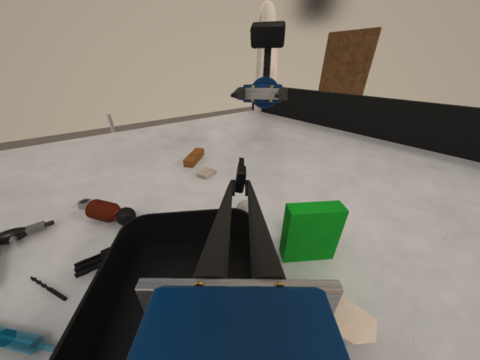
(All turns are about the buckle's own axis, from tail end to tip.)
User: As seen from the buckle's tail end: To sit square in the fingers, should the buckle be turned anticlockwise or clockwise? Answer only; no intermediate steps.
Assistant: Anticlockwise
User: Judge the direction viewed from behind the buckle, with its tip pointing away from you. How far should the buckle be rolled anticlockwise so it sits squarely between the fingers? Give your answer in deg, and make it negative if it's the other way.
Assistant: 8.6
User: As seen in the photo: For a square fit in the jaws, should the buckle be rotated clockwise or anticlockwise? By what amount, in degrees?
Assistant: Anticlockwise, 8.6 deg
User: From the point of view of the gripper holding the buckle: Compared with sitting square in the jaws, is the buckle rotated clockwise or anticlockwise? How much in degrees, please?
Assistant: Clockwise, 8.6 deg
